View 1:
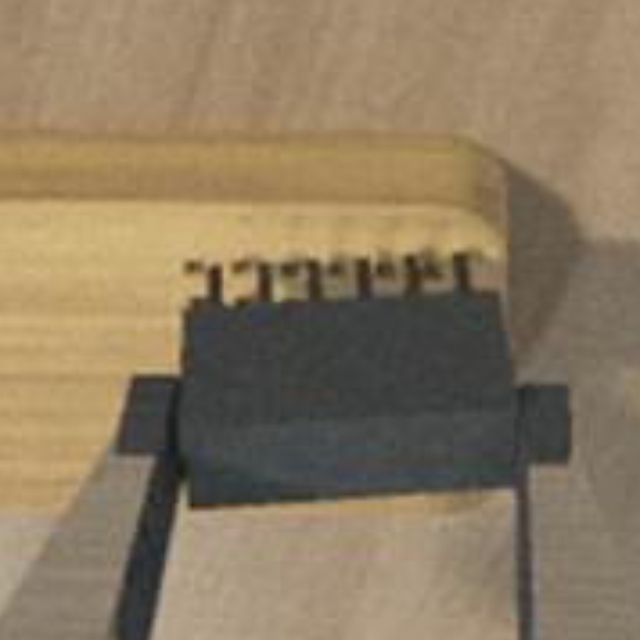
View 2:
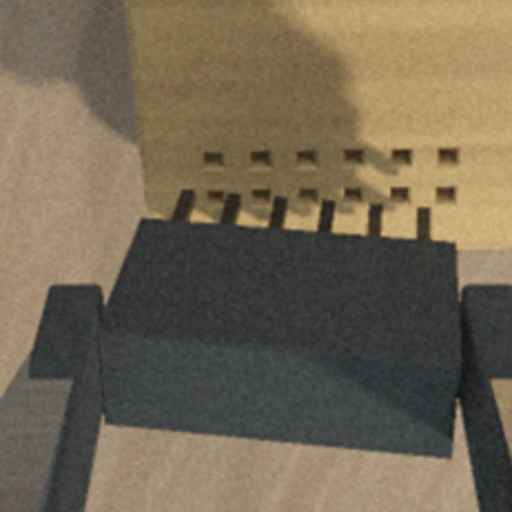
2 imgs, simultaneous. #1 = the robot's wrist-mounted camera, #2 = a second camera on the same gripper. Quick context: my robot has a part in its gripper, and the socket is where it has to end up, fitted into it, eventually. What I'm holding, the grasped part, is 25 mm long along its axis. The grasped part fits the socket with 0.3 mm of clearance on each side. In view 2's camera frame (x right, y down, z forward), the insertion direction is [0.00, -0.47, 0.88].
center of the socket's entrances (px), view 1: (315, 288)
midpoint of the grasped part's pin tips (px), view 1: (338, 281)
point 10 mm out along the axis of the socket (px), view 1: (307, 352)
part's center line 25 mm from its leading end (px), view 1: (352, 461)
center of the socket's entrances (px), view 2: (330, 178)
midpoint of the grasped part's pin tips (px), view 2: (304, 223)
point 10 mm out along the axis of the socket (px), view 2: (334, 238)
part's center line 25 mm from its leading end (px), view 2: (274, 396)
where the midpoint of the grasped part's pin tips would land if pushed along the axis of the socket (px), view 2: (304, 206)
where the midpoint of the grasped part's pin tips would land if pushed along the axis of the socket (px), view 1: (340, 263)

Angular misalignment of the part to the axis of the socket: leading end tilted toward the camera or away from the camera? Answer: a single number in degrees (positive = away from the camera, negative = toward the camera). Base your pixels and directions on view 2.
3

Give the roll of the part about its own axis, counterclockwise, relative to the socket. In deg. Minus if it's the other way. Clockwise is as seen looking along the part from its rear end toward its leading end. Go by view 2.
-1

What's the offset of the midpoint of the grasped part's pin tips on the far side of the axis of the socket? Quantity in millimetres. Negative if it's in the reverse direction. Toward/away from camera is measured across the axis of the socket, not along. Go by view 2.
4

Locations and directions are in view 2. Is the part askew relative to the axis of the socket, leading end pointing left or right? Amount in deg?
right, 7 degrees

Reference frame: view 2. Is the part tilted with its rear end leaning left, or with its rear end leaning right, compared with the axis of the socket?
left

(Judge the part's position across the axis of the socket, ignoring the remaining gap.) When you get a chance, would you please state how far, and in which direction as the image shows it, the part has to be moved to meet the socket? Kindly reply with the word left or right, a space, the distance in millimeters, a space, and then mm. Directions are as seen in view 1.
left 2 mm

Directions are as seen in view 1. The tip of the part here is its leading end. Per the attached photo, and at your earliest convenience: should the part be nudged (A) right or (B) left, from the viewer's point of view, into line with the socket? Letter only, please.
B
